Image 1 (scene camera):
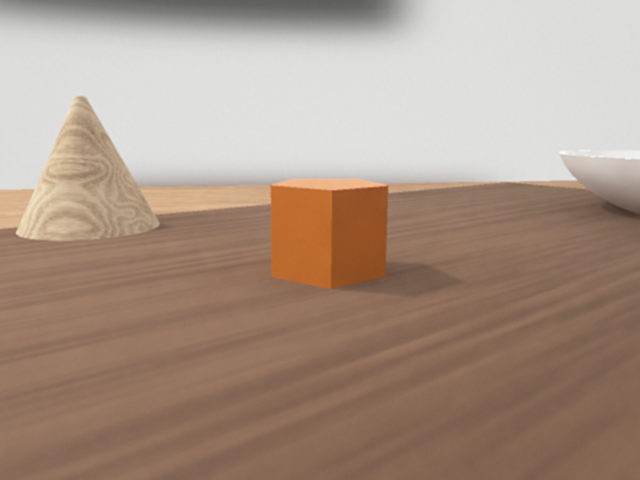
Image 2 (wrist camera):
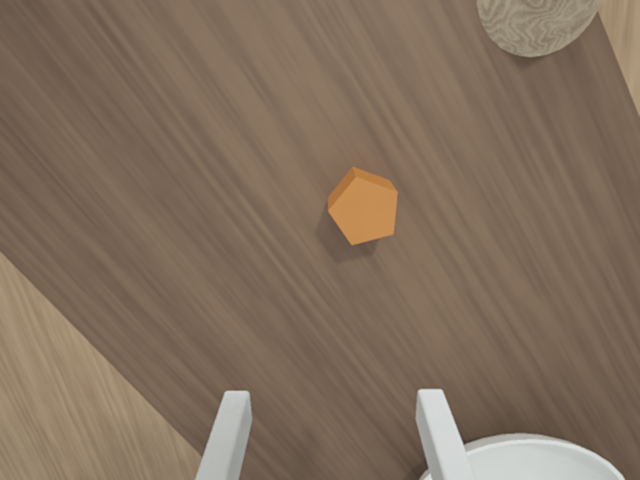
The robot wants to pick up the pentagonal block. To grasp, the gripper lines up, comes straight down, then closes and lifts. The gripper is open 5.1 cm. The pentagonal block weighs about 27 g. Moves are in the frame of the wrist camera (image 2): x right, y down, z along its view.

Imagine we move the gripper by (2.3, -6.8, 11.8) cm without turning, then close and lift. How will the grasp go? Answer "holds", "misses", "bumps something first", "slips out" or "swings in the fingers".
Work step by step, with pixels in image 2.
Open fingertips: (322, 211) and (407, 209)
Their height above the table: 0.8 cm
Way in: clear.
The fingers overlap it by 2.2 cm from their tips.
Width at the pads: 3.5 cm
Once gripped, the pads press on it about 20° from head-on.
Weight: about 27 g
Center of mass: (363, 205), 0.5 cm horizontally from the middle of where it's gripped
The pads can hold that.
Answer: holds

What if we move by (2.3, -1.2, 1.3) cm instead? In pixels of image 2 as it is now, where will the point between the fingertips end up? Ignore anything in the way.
(400, 353)

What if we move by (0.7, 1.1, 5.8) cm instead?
(344, 376)
